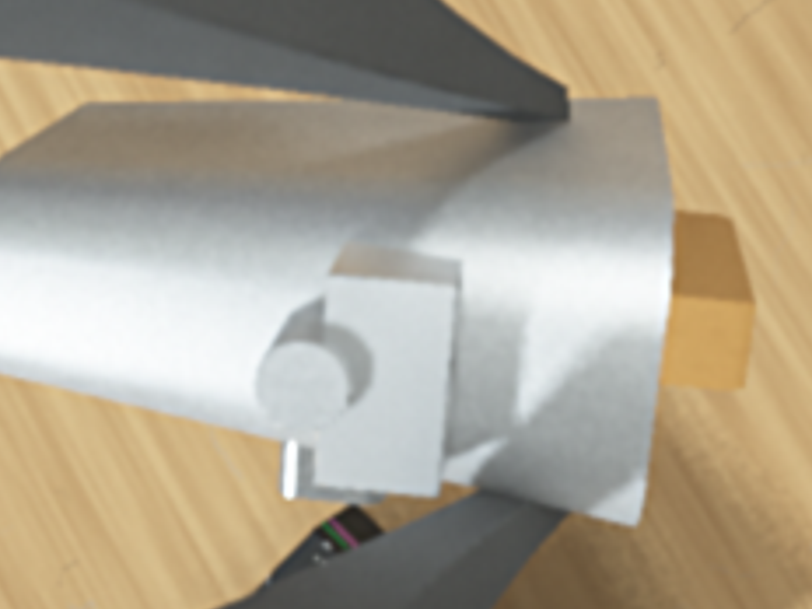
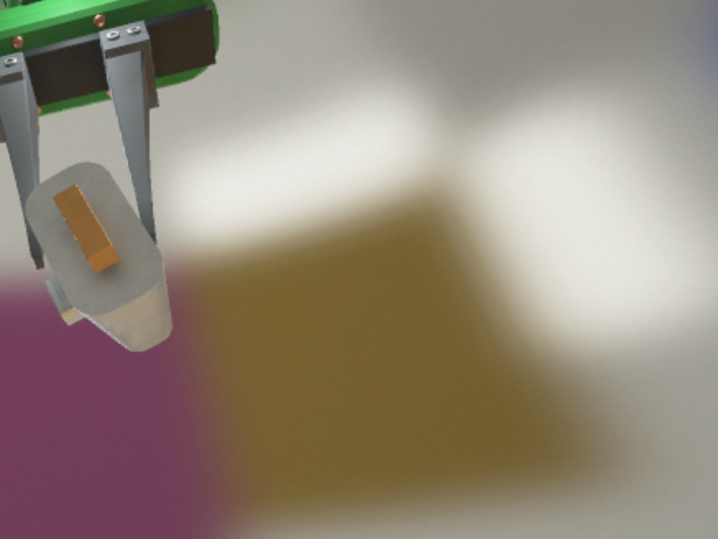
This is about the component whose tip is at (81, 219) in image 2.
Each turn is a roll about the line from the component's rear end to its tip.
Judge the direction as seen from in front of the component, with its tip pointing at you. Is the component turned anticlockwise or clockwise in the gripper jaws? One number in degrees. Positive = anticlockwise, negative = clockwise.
16.9
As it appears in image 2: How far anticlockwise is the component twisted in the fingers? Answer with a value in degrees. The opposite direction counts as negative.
16.9
